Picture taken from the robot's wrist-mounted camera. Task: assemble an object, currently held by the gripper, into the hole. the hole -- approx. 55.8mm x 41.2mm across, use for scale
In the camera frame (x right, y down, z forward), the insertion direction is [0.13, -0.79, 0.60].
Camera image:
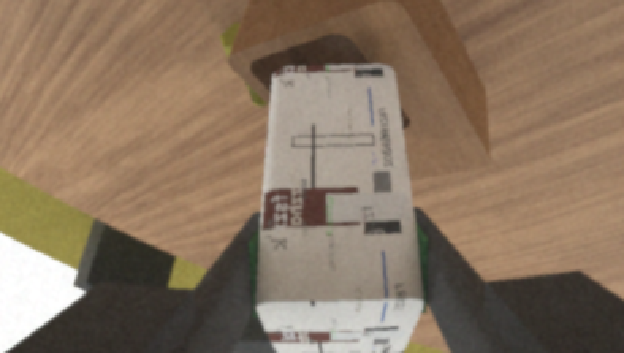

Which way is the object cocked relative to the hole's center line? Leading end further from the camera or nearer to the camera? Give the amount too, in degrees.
further, 6°

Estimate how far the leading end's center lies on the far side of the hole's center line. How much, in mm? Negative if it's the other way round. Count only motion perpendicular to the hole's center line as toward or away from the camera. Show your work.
Leading end at (335, 121), hole at (333, 96)
Gap along the axis ≈ 10.7 mm
Pushed straight in, it lands at (338, 97)
Its miss has a component of 0.6 px nearer to the camera
Scale that way ≈ 1.7 px/mm
Offset = 0.6 / 1.7 = 0.4 mm
Answer: -0.4

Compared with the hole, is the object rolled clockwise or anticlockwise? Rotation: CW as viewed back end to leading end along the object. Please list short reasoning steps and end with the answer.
Across its leading end, its midline runs from (279, 122) to (390, 119)
Matched to the hole, that would run from (288, 139) to (385, 101)
So it's rolled about 29° clockwise
Answer: clockwise

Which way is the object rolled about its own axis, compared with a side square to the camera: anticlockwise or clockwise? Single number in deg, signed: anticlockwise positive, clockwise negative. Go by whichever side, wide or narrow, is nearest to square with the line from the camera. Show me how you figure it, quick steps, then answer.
Across its leading end, its midline runs from (279, 122) to (390, 119)
Square to the camera, that would run from (279, 122) to (390, 119)
So it's rolled about 0°
Answer: 0

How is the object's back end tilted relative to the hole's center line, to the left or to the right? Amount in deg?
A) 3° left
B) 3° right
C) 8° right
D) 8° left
C

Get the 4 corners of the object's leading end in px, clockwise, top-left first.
(270, 66), (396, 63), (386, 164), (286, 166)

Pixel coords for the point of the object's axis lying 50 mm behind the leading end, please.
(338, 251)

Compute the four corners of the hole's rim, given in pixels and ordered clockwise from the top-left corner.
(242, 64), (344, 29), (415, 127), (324, 147)

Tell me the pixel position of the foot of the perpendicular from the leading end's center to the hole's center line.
(329, 120)
